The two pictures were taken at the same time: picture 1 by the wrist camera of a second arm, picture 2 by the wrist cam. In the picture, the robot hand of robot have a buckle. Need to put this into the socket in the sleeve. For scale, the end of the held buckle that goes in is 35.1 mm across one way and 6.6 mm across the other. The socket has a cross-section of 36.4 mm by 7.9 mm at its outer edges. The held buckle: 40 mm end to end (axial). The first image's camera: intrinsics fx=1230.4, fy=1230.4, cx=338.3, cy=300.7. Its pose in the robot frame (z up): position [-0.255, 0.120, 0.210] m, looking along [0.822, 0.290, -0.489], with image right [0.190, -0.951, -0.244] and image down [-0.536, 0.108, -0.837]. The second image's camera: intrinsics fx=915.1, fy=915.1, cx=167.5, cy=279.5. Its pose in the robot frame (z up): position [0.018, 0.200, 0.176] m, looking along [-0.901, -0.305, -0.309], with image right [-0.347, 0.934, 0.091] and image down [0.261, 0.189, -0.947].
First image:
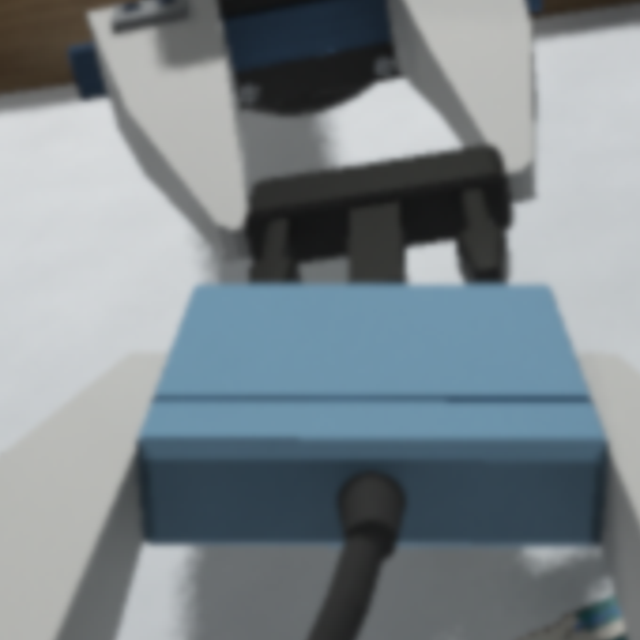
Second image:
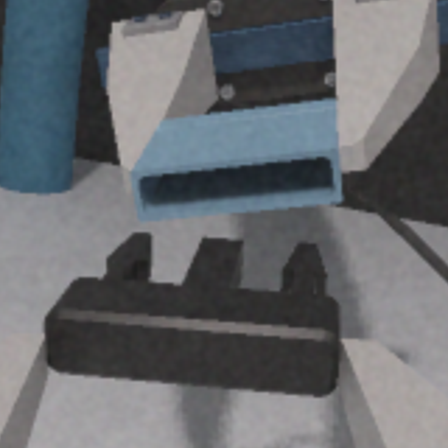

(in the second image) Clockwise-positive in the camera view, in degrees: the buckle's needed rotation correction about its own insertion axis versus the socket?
-9.4°
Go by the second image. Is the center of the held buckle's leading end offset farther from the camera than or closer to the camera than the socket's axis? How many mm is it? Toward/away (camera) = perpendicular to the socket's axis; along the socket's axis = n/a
farther, 5 mm
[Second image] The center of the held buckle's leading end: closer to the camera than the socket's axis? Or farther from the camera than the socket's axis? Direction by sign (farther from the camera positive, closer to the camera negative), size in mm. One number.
5
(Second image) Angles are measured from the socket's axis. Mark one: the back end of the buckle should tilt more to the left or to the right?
right
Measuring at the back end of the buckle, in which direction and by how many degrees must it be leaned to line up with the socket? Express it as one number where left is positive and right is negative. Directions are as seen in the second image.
-2.0°
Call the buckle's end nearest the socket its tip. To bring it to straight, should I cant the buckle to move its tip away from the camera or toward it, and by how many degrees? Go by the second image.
Tip toward the camera, 4.9°
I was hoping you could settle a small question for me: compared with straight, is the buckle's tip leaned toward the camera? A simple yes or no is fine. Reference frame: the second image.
No
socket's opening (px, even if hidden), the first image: x=371, y=328
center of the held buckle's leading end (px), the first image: x=378, y=308
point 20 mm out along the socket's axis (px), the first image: x=371, y=265
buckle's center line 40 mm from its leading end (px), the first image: x=377, y=188
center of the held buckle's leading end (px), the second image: x=222, y=255
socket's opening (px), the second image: x=234, y=186
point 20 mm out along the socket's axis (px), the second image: x=223, y=227
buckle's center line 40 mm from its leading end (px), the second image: x=187, y=355
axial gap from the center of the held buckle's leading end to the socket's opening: 19 mm
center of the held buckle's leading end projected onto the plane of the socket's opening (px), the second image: x=233, y=214
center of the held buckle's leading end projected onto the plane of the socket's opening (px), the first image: x=379, y=373
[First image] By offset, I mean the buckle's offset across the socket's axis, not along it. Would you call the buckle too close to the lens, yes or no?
No
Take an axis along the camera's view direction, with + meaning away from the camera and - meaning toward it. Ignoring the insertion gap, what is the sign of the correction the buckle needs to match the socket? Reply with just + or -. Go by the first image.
-
